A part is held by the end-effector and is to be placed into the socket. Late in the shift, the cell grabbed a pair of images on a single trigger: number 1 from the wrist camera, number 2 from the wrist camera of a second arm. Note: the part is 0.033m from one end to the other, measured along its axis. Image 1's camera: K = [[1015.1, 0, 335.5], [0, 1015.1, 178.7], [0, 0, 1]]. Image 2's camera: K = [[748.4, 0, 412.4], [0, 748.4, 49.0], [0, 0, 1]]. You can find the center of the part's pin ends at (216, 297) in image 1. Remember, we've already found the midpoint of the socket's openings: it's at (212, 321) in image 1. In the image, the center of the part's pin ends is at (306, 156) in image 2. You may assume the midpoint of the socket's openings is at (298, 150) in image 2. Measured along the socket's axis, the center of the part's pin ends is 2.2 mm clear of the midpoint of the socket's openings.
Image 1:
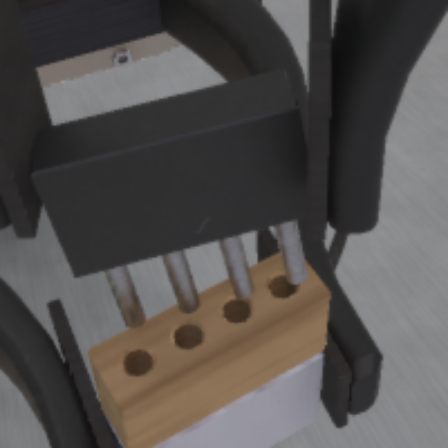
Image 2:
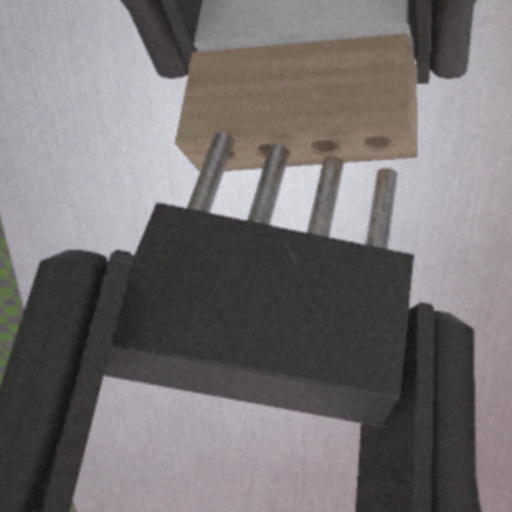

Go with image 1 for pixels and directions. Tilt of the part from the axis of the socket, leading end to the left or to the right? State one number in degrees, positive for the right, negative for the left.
9.4
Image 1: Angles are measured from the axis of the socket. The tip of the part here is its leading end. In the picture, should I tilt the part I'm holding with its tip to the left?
Yes
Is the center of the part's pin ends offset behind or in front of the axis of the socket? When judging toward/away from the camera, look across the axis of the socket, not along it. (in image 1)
behind
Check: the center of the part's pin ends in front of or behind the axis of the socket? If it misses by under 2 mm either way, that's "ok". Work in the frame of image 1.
behind
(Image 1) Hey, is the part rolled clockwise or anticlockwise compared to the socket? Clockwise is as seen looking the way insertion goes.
clockwise
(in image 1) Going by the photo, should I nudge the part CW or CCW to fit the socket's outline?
Nudge it 20.1° CCW.
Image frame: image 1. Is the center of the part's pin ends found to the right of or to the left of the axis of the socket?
right
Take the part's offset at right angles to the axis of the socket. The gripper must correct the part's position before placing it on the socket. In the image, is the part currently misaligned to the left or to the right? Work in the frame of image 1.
To the right
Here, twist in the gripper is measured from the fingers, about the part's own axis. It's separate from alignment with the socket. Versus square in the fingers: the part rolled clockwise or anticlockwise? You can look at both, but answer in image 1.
anticlockwise
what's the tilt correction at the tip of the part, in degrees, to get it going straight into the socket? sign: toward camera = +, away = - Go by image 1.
-10.0°
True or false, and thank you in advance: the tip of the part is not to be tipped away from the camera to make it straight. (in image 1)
False
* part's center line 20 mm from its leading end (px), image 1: (186, 196)
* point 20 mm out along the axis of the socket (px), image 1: (207, 239)
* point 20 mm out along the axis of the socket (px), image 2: (286, 284)
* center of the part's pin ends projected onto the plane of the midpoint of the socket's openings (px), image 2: (307, 143)
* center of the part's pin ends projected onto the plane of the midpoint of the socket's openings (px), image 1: (217, 306)
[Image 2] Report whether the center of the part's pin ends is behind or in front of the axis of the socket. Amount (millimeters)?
2.4 mm in front
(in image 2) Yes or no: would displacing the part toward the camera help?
No
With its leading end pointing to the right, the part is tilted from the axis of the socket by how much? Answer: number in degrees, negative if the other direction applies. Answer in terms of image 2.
7.6
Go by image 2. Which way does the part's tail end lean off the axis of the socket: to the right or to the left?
left
